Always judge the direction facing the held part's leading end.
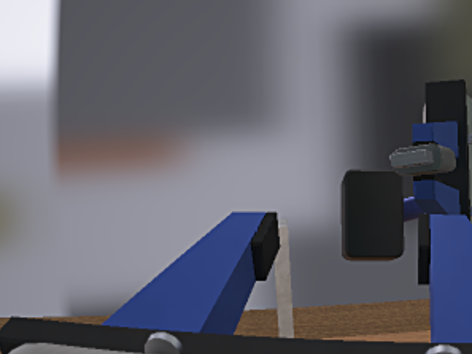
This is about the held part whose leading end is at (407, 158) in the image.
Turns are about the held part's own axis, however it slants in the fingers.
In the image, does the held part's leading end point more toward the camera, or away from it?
Toward
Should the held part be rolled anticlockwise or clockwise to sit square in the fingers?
Clockwise
